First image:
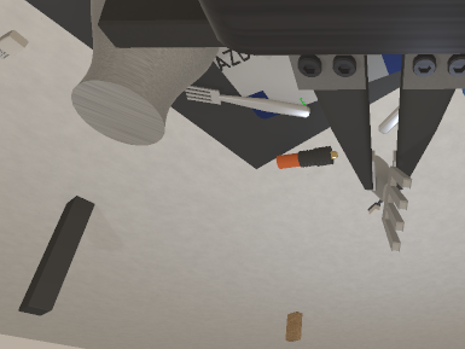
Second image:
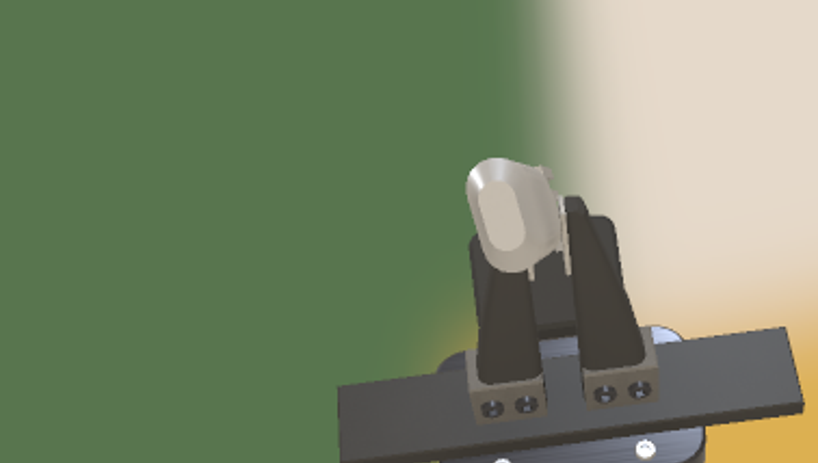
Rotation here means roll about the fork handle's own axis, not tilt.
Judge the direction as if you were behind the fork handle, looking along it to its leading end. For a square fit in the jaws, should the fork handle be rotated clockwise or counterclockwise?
counterclockwise

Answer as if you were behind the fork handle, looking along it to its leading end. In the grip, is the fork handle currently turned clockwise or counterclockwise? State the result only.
clockwise

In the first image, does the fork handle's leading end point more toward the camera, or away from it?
away

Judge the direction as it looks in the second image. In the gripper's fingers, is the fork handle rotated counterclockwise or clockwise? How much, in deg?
9 deg counterclockwise

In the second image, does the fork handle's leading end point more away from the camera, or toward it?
toward
